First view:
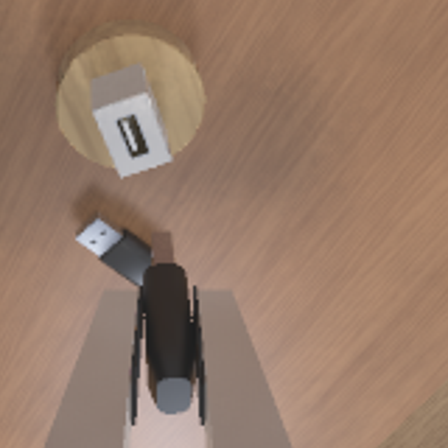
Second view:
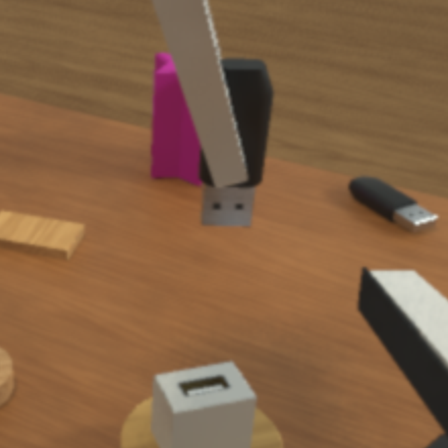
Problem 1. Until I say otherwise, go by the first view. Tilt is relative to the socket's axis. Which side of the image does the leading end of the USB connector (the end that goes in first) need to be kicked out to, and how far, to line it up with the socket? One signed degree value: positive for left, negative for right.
2°
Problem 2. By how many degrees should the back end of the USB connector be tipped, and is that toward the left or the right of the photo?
2°, toward the right.
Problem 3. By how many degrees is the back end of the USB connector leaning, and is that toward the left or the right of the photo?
2°, toward the left.
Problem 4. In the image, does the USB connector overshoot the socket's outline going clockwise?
Yes.
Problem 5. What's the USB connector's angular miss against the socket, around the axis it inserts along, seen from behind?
17 degrees clockwise
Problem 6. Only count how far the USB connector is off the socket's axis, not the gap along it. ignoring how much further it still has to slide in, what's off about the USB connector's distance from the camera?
it's too far
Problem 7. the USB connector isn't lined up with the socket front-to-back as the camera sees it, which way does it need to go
forward, toward the camera
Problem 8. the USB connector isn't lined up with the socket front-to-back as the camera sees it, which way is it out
back, away from the camera
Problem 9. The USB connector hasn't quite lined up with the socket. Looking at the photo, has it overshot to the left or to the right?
It has overshot to the right.
